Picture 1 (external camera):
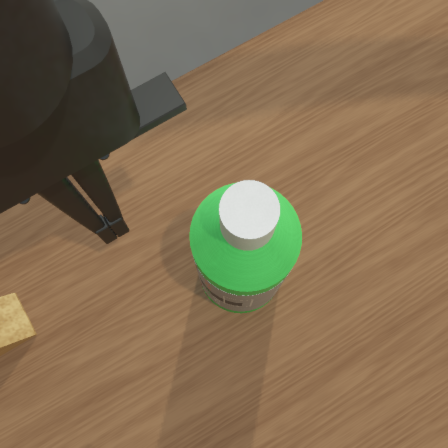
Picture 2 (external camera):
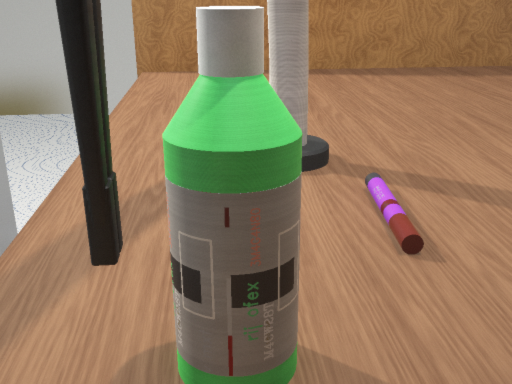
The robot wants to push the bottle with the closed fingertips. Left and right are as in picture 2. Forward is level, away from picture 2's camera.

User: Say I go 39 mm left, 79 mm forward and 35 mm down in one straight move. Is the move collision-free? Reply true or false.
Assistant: true
